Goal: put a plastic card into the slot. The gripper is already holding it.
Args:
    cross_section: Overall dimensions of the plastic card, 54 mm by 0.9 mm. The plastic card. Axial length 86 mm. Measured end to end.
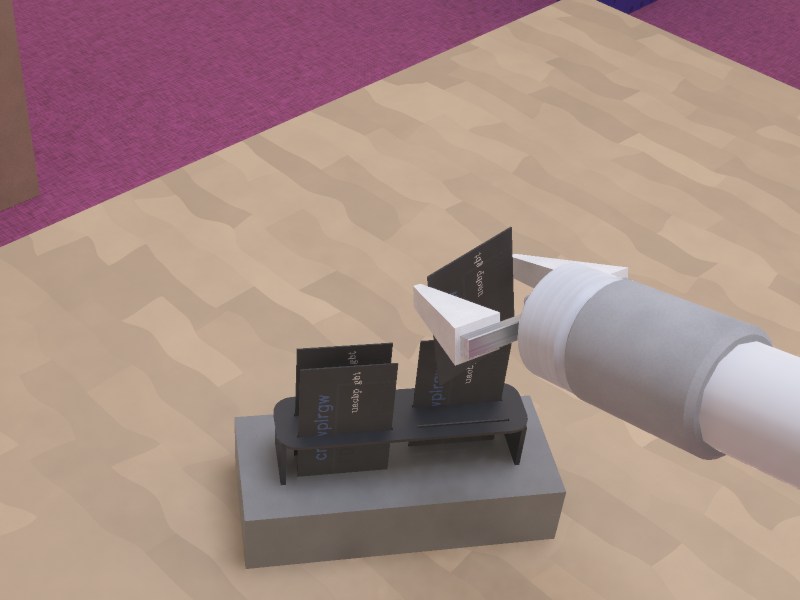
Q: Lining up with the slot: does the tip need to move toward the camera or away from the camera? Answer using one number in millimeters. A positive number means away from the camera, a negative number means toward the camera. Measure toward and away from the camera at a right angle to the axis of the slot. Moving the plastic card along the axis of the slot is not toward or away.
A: 1.2

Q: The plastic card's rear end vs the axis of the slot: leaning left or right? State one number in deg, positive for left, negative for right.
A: 8

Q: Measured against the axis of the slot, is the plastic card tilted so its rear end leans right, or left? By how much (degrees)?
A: Left, 8°

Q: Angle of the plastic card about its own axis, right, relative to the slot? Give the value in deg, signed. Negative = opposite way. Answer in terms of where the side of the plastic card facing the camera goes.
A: 26

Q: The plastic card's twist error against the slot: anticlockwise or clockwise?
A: The twist error is anticlockwise.

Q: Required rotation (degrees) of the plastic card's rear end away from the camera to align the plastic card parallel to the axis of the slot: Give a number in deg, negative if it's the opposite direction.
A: 9

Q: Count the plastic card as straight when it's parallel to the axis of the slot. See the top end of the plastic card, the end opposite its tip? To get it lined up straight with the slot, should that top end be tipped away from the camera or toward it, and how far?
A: Away from the camera, 9 degrees.

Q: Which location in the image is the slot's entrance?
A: (463, 423)

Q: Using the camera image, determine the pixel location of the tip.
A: (477, 361)

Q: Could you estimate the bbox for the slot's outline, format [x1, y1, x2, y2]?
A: [419, 418, 506, 427]

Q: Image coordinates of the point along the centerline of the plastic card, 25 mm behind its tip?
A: (475, 331)

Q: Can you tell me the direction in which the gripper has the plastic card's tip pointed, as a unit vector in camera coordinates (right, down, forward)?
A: [0.09, 0.68, 0.72]

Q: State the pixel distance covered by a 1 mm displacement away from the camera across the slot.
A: 1.2

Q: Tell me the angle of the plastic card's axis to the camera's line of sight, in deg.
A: 40°

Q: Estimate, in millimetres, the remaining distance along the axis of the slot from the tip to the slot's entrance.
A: 50.4 mm

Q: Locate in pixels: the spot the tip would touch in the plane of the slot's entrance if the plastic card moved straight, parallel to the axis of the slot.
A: (466, 425)
